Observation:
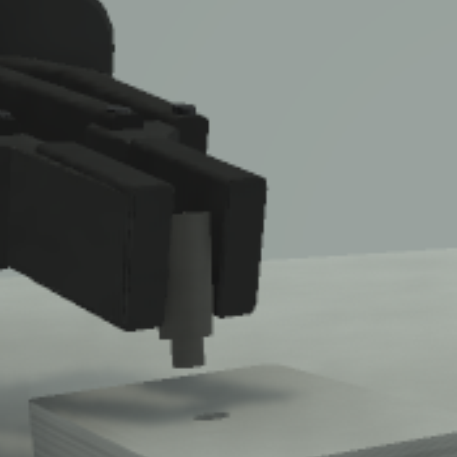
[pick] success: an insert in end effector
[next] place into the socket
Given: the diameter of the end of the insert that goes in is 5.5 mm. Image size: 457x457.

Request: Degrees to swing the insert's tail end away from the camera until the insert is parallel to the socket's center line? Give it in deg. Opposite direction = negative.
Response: -3.1

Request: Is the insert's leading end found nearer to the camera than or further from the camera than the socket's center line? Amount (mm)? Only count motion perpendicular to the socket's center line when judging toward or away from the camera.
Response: Can't tell exactly from this view: somewhere between 1.0 mm nearer and 10.0 mm further. I'd look again from closer, or from another side.

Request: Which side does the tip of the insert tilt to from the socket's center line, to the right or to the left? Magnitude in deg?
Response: 0.5° left
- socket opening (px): [211, 416]
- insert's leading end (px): [189, 366]
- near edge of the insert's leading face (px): [189, 367]
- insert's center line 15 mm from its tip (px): [182, 280]
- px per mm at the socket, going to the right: 6.0
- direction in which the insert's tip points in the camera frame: [0.07, 1.00, 0.06]

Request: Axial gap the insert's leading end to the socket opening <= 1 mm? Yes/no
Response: no
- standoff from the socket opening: 8.1 mm
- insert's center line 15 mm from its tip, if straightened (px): [181, 280]
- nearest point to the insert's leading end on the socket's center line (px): [207, 369]
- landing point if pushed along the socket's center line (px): [193, 412]
